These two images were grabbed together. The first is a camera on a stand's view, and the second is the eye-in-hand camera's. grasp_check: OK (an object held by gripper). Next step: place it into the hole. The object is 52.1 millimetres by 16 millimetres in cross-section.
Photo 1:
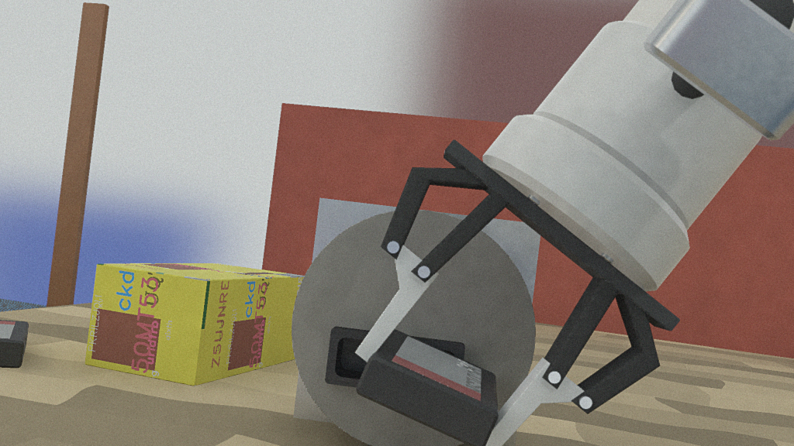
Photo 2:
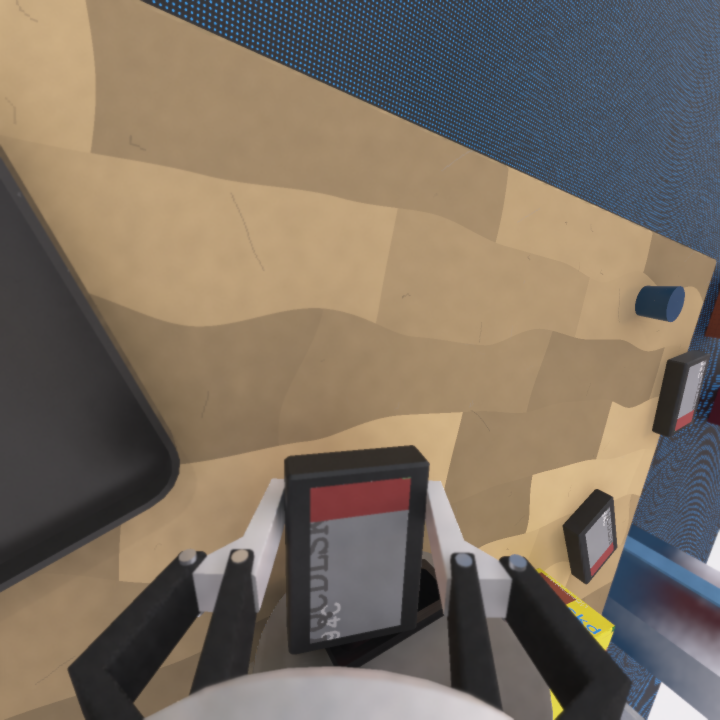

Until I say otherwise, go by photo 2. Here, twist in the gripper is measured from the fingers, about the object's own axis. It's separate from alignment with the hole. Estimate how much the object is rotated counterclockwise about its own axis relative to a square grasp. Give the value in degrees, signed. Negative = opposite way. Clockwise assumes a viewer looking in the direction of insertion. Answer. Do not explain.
15
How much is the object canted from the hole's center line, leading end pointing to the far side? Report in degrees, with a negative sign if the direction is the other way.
-2
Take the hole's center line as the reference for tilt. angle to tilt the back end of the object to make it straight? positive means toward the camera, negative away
+2°
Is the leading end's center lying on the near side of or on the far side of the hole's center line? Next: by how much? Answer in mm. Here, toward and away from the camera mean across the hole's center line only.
near side, 12.4 mm
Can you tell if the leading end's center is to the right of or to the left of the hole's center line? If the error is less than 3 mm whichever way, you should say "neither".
left
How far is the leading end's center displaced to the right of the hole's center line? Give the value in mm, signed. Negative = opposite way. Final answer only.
-15.6
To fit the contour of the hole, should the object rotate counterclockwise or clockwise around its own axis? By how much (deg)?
counterclockwise, 17 degrees
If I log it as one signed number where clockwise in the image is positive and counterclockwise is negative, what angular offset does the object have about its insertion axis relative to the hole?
17°
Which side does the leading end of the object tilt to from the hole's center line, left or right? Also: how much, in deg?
left, 1 degree
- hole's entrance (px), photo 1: (394, 363)
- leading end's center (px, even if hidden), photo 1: (437, 366)
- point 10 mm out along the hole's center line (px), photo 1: (393, 367)
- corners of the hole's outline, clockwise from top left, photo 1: (338, 336), (455, 351), (451, 391), (333, 376)
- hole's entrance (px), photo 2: (388, 604)
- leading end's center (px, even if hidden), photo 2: (351, 626)
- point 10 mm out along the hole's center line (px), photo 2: (389, 586)
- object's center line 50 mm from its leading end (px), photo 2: (355, 520)
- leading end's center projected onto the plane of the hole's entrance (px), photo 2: (351, 629)
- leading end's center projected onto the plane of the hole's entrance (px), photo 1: (437, 366)
